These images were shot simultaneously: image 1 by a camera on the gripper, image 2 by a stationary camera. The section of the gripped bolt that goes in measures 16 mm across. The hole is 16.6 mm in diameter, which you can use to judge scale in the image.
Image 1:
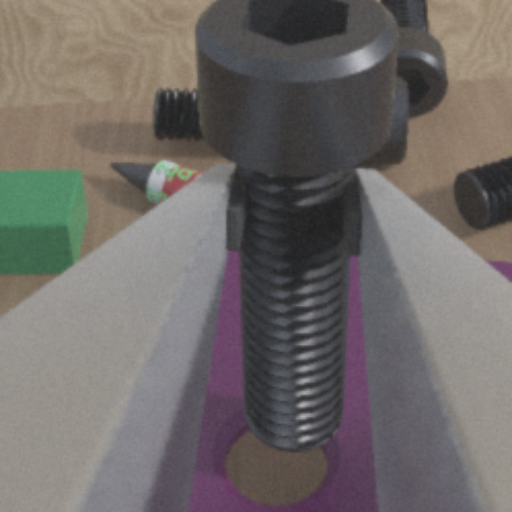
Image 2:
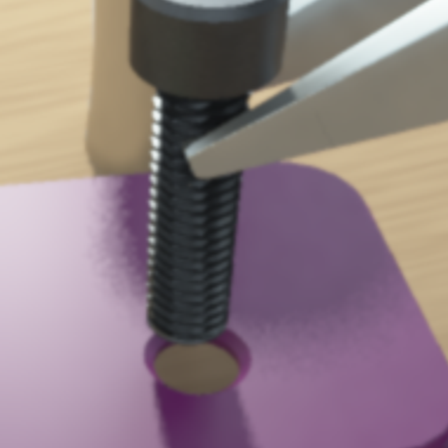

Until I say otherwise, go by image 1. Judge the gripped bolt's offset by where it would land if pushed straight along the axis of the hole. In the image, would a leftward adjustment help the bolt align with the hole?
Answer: Yes
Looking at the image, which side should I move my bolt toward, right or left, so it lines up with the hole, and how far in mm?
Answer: Left, 2.9 mm
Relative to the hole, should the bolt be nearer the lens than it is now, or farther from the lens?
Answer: Nearer
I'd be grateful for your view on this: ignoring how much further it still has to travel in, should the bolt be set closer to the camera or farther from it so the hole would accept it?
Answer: closer
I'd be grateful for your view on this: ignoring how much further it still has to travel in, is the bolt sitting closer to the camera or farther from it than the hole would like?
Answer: farther
